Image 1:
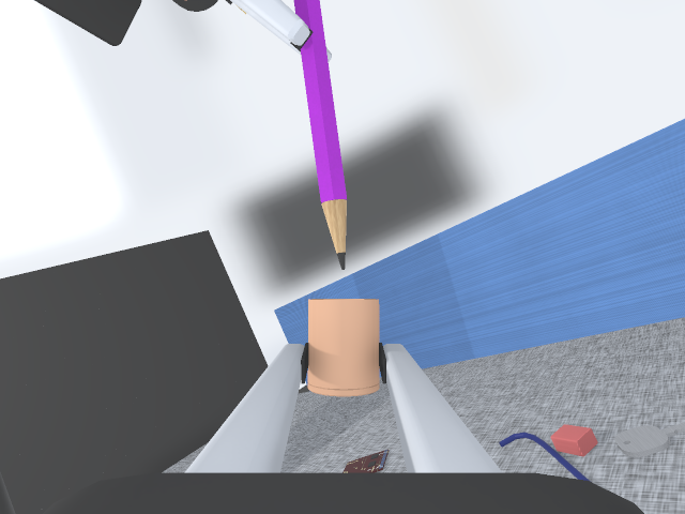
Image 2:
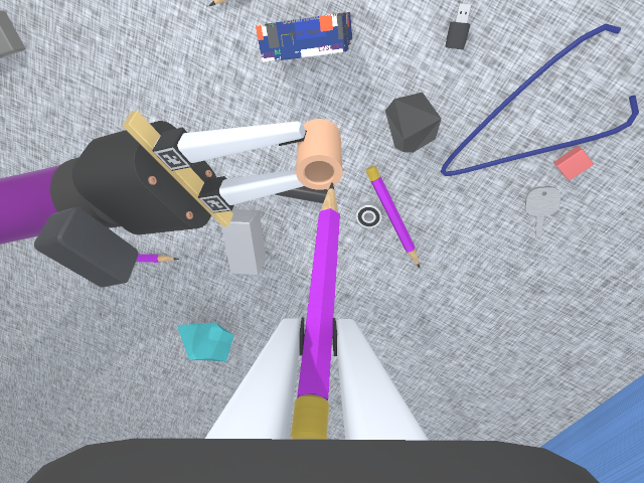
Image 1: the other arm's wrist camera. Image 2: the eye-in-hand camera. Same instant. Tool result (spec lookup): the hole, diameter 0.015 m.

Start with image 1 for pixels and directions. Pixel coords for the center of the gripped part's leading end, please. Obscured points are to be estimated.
(343, 269)

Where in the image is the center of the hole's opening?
(343, 299)

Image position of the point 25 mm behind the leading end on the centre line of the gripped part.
(333, 200)

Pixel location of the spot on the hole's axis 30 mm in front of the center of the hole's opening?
(343, 211)

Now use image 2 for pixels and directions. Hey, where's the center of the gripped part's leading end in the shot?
(332, 183)

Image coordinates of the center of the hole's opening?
(319, 173)

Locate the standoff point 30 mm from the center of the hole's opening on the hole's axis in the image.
(319, 217)

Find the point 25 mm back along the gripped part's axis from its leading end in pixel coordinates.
(328, 217)

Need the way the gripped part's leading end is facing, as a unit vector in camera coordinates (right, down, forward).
[0.07, -0.72, 0.69]

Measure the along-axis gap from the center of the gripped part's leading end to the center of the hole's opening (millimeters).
10.3

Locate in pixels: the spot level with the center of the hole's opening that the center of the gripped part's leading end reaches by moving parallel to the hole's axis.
(331, 168)

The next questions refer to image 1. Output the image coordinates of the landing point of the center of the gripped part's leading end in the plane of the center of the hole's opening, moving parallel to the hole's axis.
(343, 298)

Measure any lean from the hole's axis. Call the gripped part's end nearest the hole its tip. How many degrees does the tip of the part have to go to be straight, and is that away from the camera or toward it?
2°, toward the camera

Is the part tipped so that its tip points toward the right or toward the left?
Its tip points toward the right.

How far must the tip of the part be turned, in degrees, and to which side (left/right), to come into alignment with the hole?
8 degrees, left

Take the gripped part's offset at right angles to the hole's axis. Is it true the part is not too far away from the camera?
No
